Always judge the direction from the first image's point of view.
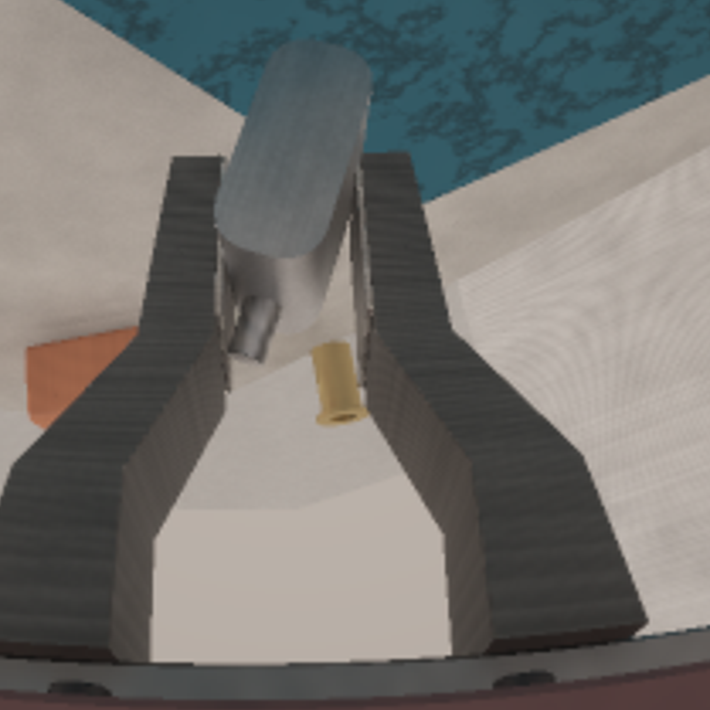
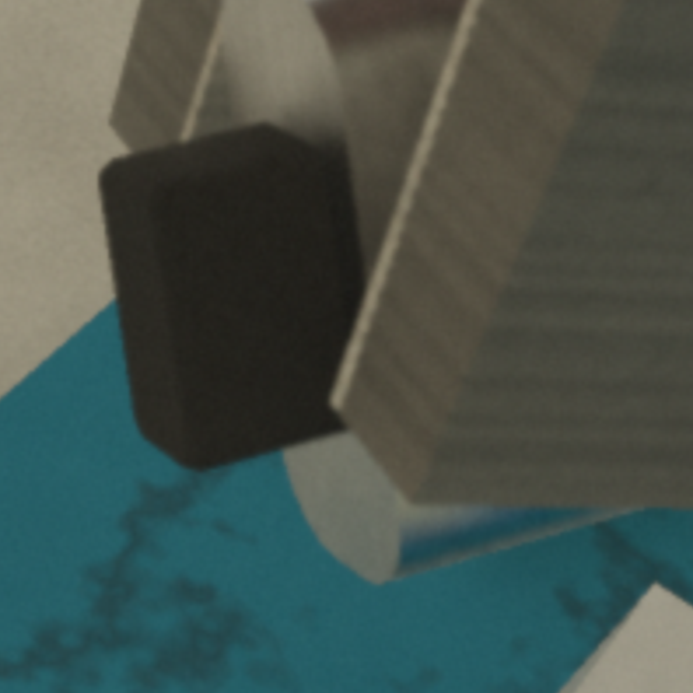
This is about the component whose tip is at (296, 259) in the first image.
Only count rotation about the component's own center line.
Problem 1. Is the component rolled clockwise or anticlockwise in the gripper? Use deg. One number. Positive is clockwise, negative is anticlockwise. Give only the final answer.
18.5
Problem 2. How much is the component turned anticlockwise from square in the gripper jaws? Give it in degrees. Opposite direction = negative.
-18.5
